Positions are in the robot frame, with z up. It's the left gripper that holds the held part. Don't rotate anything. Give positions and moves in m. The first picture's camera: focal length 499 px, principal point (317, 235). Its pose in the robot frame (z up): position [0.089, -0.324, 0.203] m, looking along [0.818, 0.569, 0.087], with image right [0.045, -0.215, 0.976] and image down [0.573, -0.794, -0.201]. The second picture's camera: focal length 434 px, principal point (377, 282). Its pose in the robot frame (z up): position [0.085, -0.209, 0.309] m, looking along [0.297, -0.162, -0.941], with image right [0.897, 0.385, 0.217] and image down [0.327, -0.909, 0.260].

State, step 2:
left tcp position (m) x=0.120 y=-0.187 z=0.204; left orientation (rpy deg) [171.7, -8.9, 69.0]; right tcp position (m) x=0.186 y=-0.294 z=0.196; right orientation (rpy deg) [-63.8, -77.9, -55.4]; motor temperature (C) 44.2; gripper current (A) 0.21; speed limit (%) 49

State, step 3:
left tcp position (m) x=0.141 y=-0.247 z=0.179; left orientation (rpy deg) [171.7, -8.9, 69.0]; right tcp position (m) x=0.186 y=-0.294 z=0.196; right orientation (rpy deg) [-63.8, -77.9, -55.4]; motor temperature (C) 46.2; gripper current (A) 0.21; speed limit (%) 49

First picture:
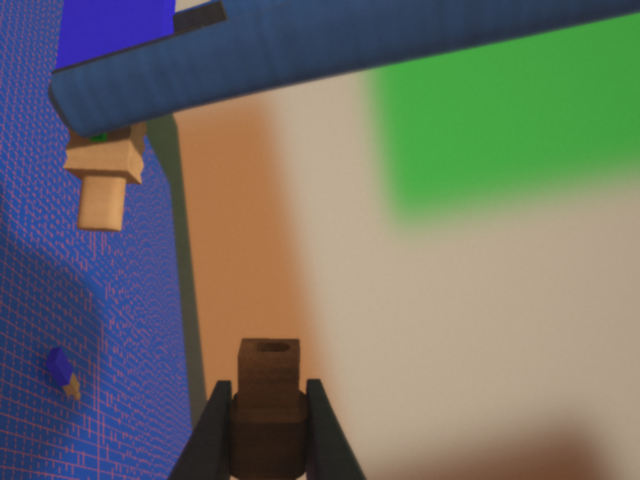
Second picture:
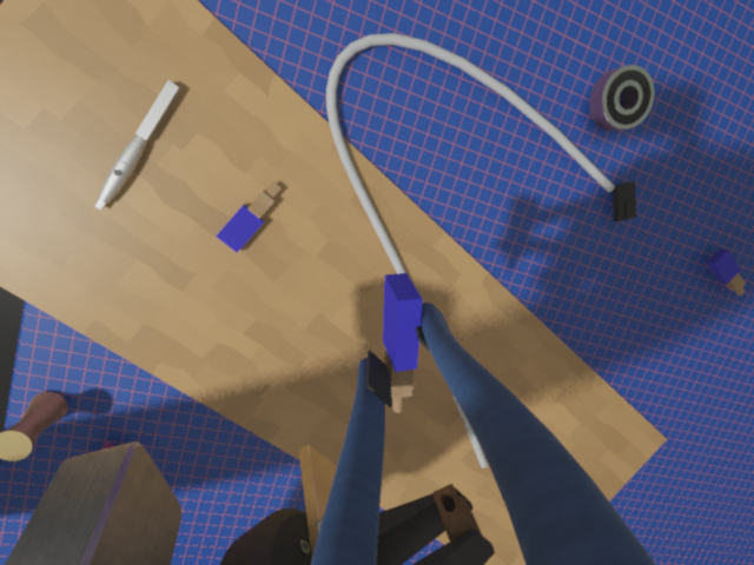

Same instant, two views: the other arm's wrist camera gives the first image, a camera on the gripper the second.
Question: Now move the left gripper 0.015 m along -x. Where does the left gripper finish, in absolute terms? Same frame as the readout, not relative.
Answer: x=0.126 y=-0.247 z=0.179
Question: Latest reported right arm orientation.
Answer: [-63.8, -77.9, -55.4]
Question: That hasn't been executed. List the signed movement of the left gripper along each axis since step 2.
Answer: x=0.021 y=-0.060 z=-0.025
